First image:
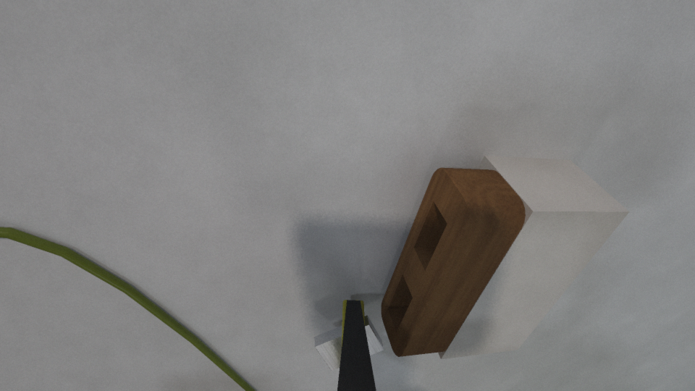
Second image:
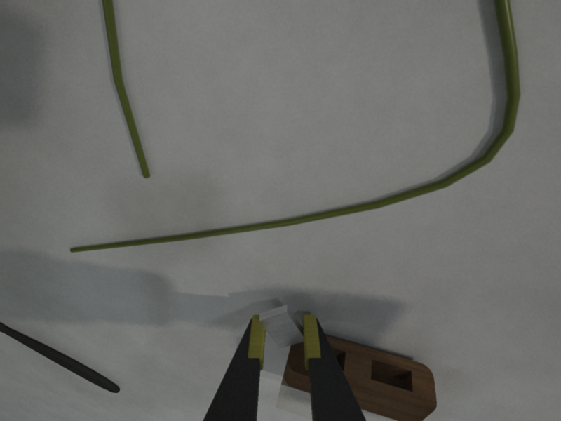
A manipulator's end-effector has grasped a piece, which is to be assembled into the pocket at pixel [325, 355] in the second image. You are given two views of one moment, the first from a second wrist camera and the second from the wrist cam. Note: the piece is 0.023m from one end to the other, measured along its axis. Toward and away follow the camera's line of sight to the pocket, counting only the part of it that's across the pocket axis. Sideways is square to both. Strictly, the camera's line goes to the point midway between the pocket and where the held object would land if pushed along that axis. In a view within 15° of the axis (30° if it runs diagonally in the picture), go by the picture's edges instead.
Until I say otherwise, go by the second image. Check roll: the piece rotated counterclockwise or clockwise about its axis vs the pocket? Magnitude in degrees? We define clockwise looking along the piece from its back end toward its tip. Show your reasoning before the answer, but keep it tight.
Across its tip, its midline runs from (280, 344) to (306, 336)
Matched to the pocket, that would run from (280, 341) to (306, 339)
So it's rolled about 14° counterclockwise
=> Counterclockwise, 14°

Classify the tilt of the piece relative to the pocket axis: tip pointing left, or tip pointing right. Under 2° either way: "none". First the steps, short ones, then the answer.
Tip at (293, 340)
20 mm back along its center line: (275, 316)
If it were straight, that would be at (298, 320)
The difference has a component of 22.8 px left
At about 2.05 px/mm, that's 22.8 / 2.05 = 11.1 mm
Its back end leans asin(11.1 / 20) = 34° that way, so its tip points right
=> Right
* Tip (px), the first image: (375, 332)
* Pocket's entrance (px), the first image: (399, 303)
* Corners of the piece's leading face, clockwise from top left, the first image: (367, 315), (381, 340), (384, 349), (369, 324)
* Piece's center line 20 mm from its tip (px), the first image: (329, 351)
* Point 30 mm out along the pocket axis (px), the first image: (320, 309)
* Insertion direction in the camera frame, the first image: [0.95, 0.02, 0.30]
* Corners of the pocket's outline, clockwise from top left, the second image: (308, 340), (345, 351), (344, 371), (304, 359)
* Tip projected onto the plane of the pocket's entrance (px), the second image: (292, 344)
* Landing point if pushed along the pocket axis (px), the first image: (386, 331)
